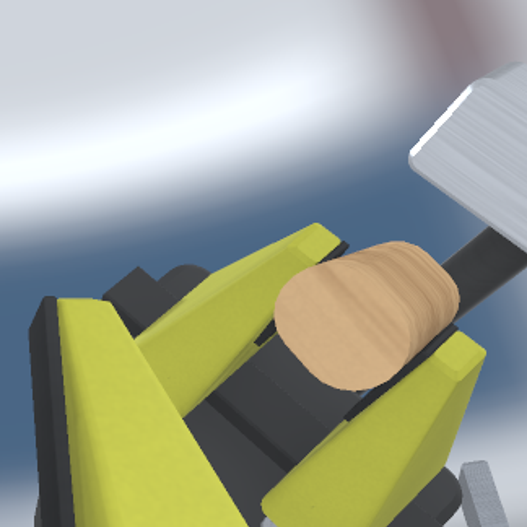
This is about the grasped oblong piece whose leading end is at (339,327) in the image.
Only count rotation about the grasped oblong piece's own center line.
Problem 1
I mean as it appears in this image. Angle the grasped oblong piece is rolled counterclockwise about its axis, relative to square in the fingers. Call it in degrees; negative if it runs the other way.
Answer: -8
